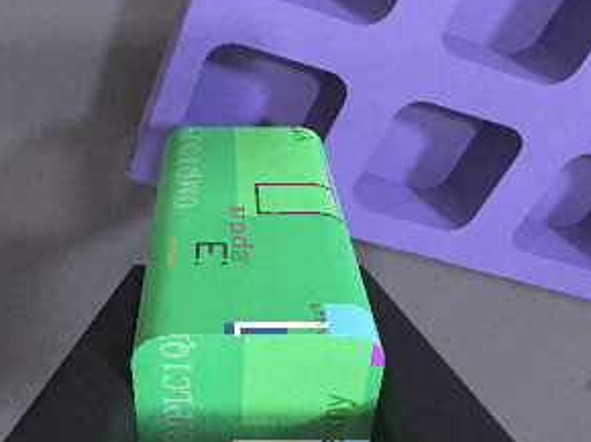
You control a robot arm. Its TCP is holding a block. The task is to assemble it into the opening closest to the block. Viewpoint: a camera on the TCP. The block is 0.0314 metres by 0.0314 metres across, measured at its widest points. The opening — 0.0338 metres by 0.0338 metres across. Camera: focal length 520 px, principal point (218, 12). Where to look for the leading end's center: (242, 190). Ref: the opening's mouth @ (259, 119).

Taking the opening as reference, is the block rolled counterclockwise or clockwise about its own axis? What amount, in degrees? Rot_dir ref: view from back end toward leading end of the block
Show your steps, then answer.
Across its leading end, its midline runs from (166, 190) to (318, 190)
Matched to the opening, that would run from (169, 170) to (312, 209)
So it's rolled about 19° counterclockwise
Final answer: counterclockwise, 19°

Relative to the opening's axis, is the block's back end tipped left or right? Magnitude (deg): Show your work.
Leading end at (242, 190)
30 mm back along its center line: (250, 328)
If it were straight, that would be at (253, 328)
The difference has a component of 2.7 px left
At about 6.5 px/mm, that's 2.7 / 6.5 = 0.4 mm
Its back end leans asin(0.4 / 30) = 1° that way, so its leading end points right
Final answer: left, 1°

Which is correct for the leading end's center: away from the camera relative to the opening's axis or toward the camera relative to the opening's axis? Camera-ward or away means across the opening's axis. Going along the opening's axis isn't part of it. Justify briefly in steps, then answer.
Leading end at (242, 190), opening at (259, 119)
Gap along the axis ≈ 16.5 mm
Pushed straight in, it lands at (238, 141)
Its miss has a component of 19.4 px away from the camera
Scale that way ≈ 3.55 px/mm
Offset = 19.4 / 3.55 = 5.5 mm
Final answer: away

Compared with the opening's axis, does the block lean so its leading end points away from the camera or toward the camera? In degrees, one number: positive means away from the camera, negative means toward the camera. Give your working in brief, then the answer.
If it were straight, the block would be seen about 42° from end-on
It's seen about 42° from end-on
Its back end leans 42 - 42 = 0°
Final answer: 0

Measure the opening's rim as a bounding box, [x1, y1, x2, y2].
[167, 36, 356, 191]

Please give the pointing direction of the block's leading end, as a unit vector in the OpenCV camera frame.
[0.00, -0.39, 0.92]

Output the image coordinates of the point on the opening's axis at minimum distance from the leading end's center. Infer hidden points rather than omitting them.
(266, 166)
